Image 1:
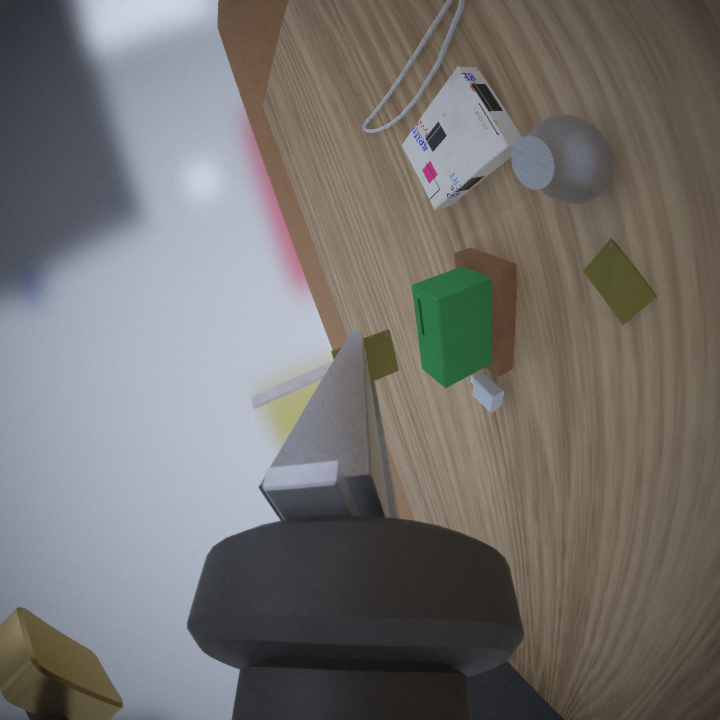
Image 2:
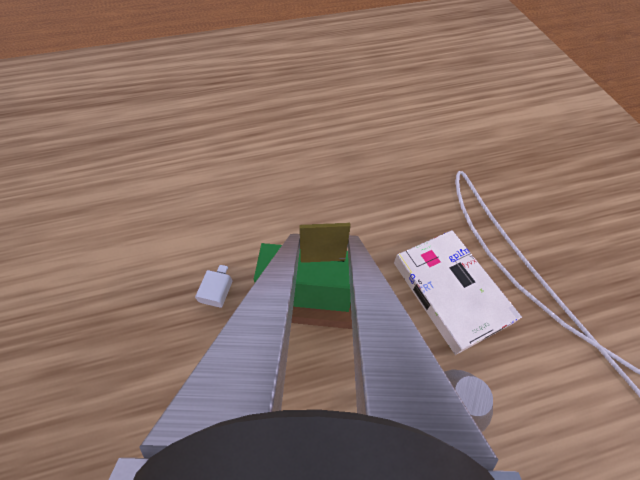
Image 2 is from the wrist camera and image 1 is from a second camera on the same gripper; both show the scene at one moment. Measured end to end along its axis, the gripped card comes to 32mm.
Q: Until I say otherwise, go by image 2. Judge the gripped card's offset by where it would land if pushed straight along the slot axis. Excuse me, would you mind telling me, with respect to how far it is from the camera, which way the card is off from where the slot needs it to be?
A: Too near the camera

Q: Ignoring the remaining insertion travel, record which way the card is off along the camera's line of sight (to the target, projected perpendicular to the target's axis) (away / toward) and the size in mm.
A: Toward, 18 mm

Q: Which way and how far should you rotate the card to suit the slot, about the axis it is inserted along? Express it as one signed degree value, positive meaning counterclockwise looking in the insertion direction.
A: -10°

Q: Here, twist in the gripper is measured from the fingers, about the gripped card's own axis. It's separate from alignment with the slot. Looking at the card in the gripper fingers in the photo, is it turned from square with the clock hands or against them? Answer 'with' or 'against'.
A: against

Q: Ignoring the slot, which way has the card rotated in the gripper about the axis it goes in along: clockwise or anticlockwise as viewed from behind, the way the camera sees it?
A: anticlockwise

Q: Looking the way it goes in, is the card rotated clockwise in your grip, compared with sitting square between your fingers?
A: No

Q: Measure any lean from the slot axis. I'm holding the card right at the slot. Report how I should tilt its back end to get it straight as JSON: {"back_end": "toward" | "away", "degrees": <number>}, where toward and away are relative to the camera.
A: {"back_end": "toward", "degrees": 2}

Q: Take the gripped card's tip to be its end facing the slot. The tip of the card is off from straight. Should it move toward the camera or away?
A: away

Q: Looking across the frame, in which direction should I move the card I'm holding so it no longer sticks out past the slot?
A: To the right.
